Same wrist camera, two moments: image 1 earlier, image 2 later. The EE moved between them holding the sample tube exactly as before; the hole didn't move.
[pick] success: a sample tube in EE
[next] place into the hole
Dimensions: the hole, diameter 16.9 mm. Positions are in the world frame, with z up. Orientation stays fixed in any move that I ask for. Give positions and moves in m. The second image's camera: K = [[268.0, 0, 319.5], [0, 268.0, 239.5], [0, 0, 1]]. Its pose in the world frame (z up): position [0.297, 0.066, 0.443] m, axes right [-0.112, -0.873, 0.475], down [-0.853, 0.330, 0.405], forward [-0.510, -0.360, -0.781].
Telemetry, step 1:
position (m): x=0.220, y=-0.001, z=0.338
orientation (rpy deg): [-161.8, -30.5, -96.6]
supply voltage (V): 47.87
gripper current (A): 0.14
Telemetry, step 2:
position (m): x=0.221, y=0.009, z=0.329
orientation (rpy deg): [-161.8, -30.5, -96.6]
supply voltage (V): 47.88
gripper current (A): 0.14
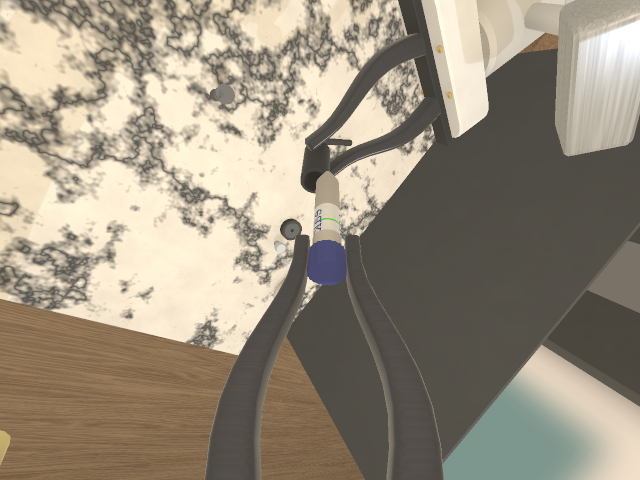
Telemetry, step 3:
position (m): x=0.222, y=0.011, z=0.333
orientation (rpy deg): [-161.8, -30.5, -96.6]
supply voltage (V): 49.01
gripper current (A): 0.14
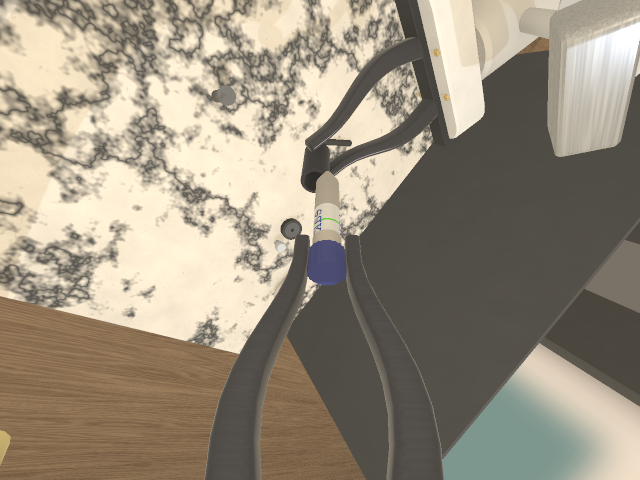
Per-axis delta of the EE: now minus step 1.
x=0.002, y=0.012, z=-0.005
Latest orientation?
[-161.8, -30.5, -96.6]
